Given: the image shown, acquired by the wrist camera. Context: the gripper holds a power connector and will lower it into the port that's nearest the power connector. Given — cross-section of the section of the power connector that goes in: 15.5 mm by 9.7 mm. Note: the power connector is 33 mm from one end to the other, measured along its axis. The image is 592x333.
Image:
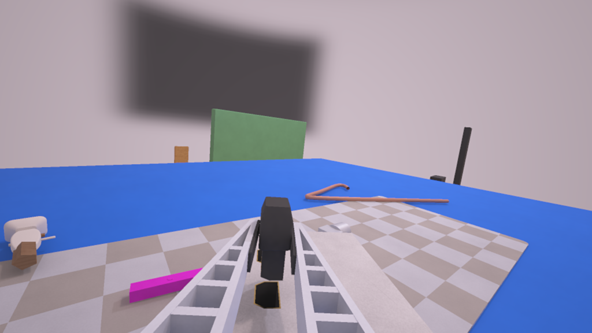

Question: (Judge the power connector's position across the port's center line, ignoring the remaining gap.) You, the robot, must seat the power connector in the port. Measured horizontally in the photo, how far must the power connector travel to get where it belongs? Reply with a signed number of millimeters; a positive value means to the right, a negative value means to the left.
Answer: -0.9 mm
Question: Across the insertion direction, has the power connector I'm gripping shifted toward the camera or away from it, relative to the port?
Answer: It has shifted away from the camera.
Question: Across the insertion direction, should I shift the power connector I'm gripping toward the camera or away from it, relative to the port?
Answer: I should shift it toward the camera.
